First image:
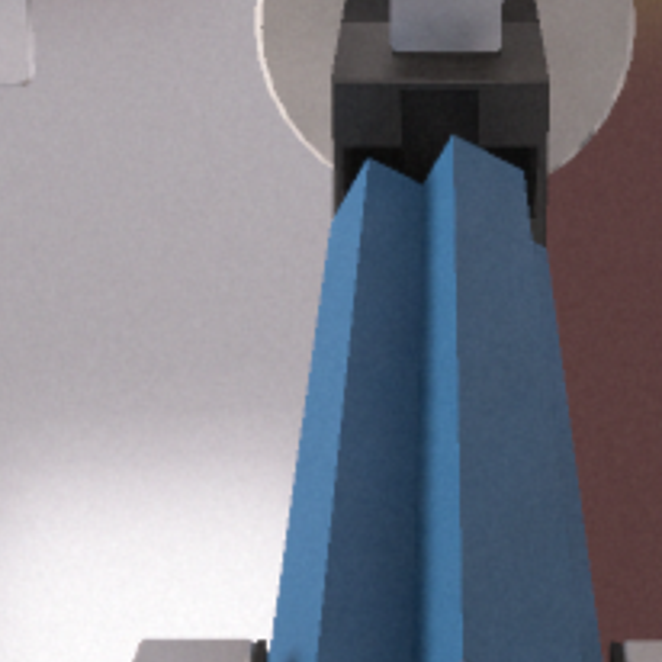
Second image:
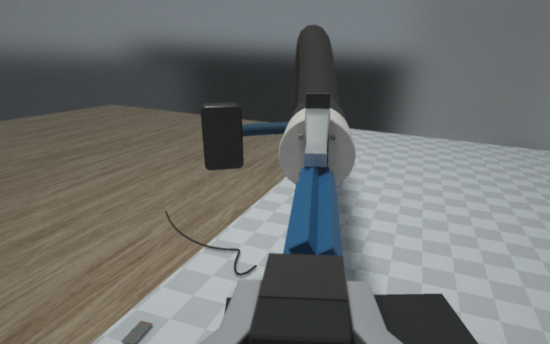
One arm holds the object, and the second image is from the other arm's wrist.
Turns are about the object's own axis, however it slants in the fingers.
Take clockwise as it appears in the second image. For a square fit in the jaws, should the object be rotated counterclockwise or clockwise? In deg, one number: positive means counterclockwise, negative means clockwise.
-29
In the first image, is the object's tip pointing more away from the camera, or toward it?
away
